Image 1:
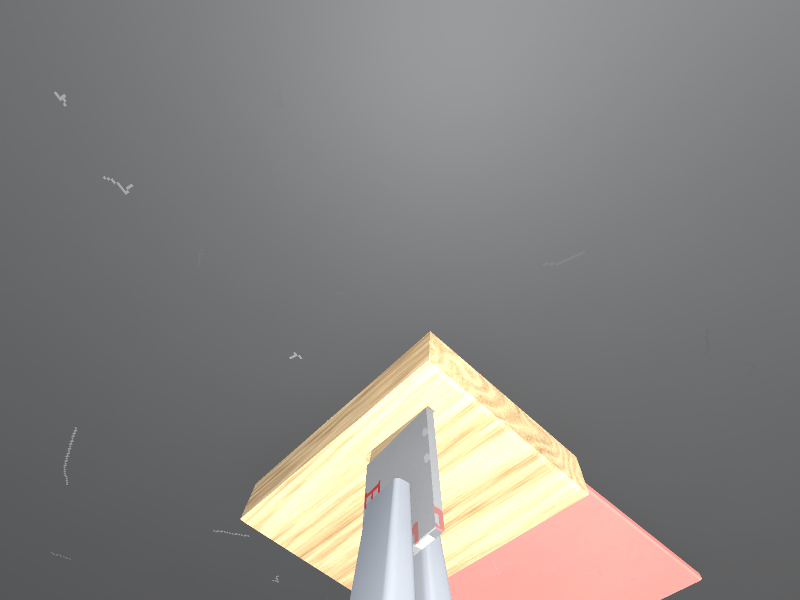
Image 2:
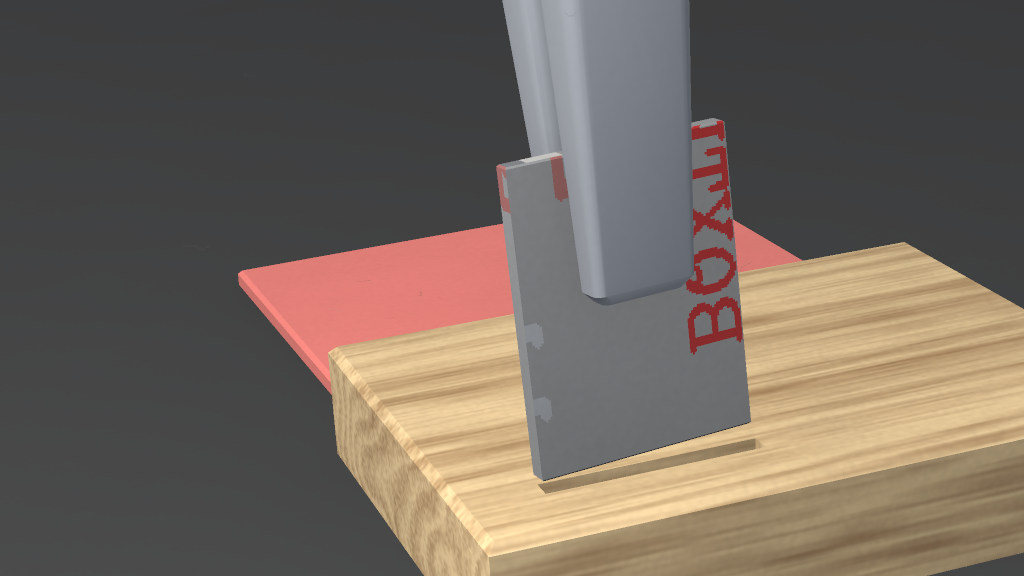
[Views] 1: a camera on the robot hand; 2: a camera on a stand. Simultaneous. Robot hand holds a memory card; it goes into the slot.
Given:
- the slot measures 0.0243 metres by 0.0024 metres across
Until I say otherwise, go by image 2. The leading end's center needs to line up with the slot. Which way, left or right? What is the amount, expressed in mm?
0.8 mm right
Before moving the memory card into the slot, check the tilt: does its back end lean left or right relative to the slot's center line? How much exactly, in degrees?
4 degrees left
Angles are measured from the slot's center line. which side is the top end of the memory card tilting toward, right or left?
left
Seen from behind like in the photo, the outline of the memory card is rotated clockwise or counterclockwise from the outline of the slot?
counterclockwise
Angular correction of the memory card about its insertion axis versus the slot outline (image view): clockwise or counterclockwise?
clockwise
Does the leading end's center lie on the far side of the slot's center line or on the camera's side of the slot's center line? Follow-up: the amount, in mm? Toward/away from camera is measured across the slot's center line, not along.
0.5 mm to the camera's side
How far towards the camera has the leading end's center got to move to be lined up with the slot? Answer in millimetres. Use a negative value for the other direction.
-0.5
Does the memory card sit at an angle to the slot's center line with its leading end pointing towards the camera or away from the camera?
towards
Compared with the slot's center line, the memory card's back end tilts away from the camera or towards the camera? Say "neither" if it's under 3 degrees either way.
away
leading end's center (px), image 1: x=398, y=438
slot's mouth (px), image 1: x=397, y=435
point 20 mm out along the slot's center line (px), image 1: x=389, y=500
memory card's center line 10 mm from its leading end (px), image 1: x=398, y=470
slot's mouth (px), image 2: x=652, y=465
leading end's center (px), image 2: x=644, y=449
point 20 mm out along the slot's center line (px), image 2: x=645, y=281
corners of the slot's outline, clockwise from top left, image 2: x=537, y=484, x=755, y=438, x=765, y=446, x=545, y=493
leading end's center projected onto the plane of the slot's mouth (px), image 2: x=645, y=467
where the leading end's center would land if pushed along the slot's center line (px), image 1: x=399, y=432
